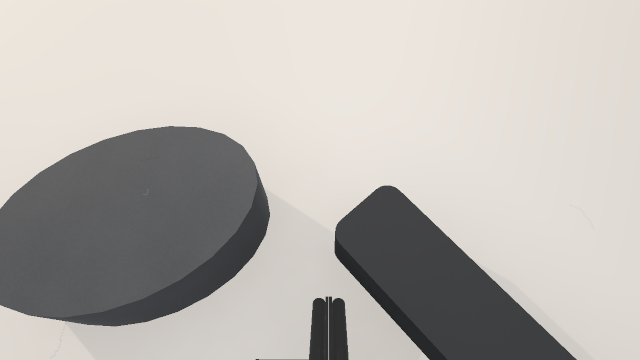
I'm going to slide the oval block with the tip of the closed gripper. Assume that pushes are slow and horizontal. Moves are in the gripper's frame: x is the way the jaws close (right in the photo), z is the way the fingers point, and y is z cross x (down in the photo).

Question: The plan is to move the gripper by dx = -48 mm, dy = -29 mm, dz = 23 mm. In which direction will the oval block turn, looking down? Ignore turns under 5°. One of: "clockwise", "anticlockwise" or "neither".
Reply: anticlockwise
